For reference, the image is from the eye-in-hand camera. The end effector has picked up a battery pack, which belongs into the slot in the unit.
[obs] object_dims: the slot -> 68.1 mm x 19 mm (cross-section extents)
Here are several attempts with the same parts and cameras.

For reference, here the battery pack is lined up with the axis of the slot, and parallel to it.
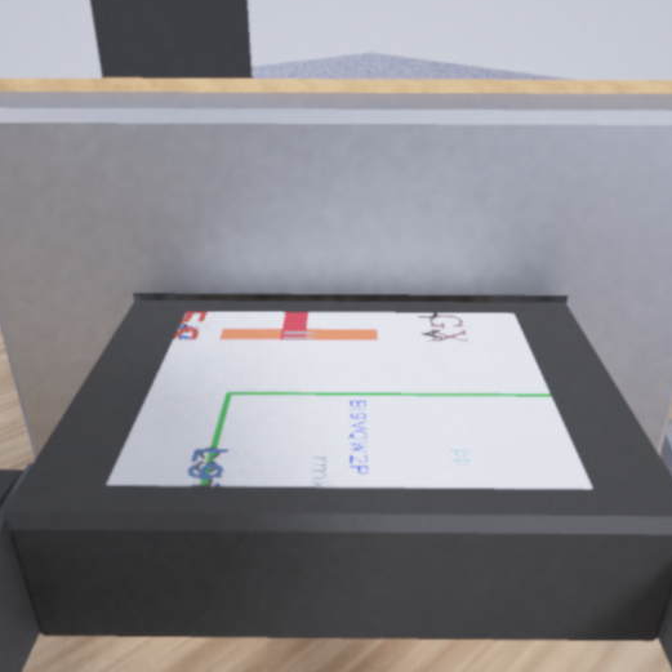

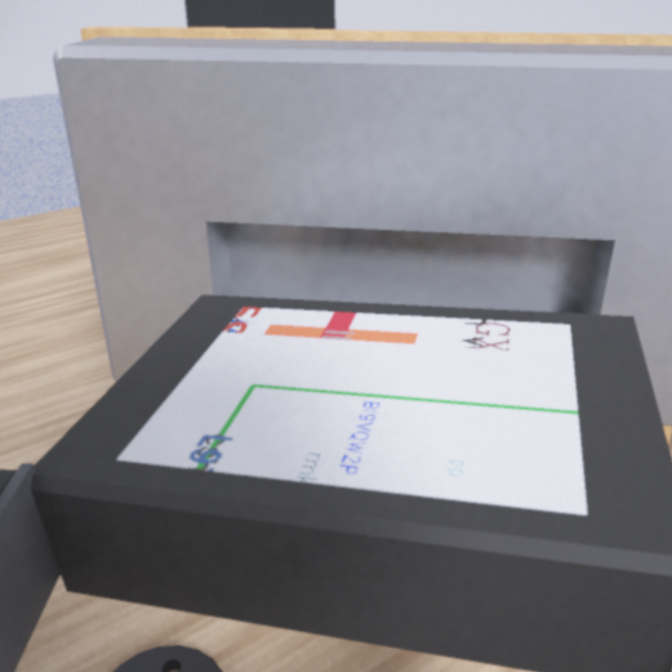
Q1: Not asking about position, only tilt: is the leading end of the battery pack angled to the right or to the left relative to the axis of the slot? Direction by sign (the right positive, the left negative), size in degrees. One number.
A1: 7
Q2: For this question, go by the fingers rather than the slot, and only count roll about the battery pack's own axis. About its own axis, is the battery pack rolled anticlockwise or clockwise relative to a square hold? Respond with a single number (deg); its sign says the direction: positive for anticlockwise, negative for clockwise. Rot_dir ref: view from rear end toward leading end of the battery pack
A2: 4
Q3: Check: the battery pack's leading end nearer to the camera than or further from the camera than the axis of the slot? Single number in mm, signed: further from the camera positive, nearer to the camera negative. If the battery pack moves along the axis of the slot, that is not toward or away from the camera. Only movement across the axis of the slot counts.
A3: 6
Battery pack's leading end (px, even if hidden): [404, 350]

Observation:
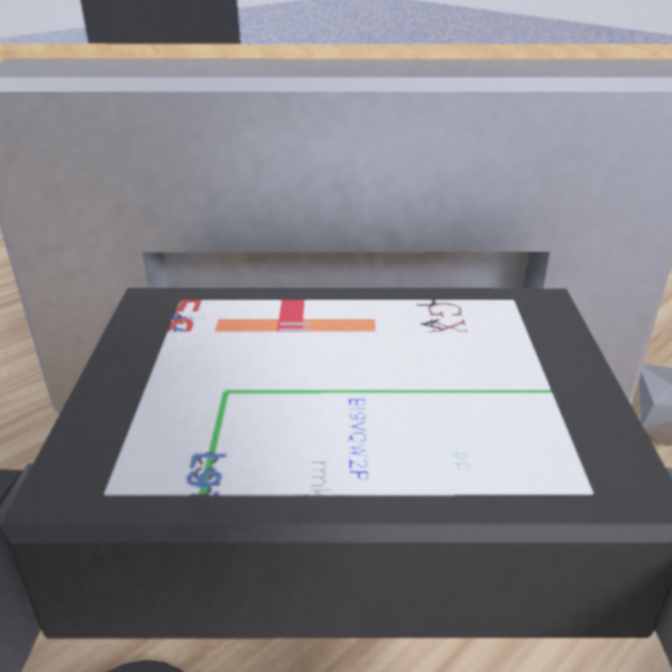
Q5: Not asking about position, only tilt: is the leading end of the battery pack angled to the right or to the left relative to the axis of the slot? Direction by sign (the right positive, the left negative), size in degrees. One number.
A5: 0
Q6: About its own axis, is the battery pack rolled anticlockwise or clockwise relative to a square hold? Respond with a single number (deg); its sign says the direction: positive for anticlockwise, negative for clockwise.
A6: 0
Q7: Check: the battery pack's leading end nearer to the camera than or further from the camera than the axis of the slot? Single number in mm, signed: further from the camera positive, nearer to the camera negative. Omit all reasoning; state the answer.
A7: -1
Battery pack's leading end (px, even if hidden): [346, 332]

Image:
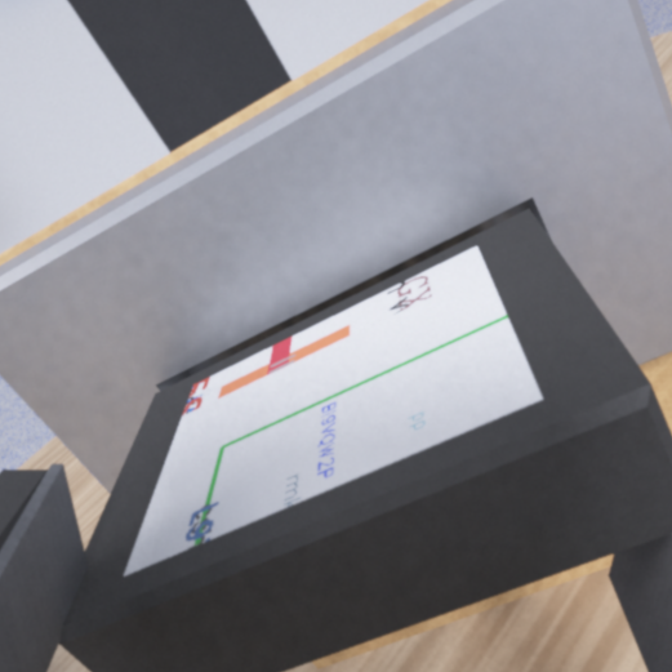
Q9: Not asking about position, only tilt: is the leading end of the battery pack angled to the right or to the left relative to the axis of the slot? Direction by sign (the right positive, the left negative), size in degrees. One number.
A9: 0
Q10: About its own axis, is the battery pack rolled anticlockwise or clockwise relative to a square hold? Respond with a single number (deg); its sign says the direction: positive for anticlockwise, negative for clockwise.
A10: 29
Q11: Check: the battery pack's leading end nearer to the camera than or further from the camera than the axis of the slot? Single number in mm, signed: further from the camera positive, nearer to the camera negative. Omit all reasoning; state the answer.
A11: 0
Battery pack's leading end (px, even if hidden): [355, 347]
